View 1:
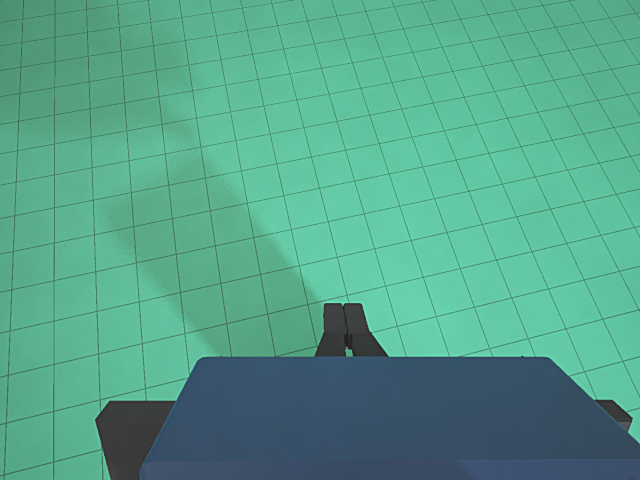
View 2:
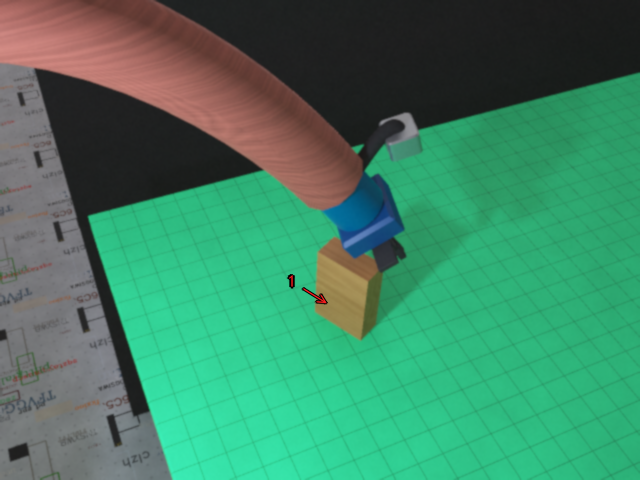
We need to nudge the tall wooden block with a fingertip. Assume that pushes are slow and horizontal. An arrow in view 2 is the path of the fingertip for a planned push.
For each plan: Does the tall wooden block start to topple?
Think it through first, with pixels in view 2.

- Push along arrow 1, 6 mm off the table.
Center of mass: (347, 289)
Path: (303, 288) to (325, 302)
The push is 6 mm up, and the edge of the base is 31 mm past the center of mass.
Tipping takes table friction over about 5.2, and most tables have less.
Answer: No.
